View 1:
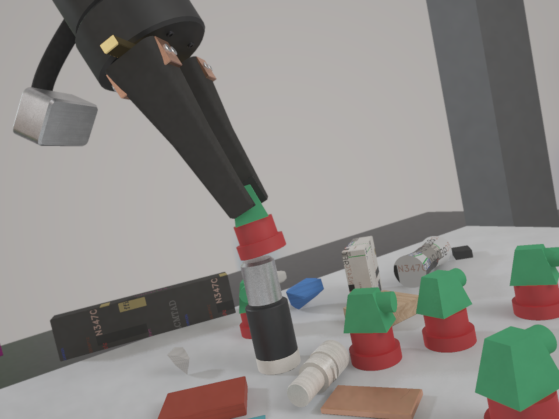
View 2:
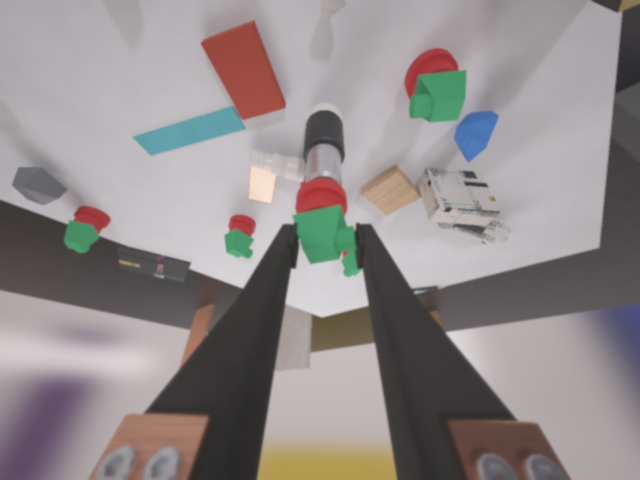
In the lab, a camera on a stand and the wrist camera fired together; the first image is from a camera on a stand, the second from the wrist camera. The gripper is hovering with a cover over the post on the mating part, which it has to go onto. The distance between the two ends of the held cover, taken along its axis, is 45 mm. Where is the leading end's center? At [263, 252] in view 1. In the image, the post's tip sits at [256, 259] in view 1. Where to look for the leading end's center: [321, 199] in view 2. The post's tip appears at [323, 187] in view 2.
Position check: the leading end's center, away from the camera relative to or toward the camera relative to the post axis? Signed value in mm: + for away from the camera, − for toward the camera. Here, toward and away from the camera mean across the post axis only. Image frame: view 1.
-3.1

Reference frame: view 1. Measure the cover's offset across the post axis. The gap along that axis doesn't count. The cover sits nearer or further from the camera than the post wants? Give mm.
Nearer, 3.1 mm.

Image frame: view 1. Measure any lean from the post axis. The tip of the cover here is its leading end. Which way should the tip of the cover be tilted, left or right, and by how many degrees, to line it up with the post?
Left, 7 degrees

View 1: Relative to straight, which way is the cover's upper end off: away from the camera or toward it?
Its upper end is off away from the camera.

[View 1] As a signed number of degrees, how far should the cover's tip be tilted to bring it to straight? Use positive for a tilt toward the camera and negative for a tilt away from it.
-3°
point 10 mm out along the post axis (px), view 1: [253, 244]
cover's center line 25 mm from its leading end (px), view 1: [250, 216]
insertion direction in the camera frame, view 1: [0.21, 0.97, 0.09]
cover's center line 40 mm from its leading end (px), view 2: [321, 247]
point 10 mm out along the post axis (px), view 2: [323, 199]
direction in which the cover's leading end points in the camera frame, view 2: [0.00, -0.74, 0.67]
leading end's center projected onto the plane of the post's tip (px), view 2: [321, 194]
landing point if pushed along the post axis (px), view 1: [264, 258]

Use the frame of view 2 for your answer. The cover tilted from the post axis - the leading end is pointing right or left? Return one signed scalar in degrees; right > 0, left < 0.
-1

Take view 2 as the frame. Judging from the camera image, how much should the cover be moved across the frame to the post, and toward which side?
1.3 mm toward the right
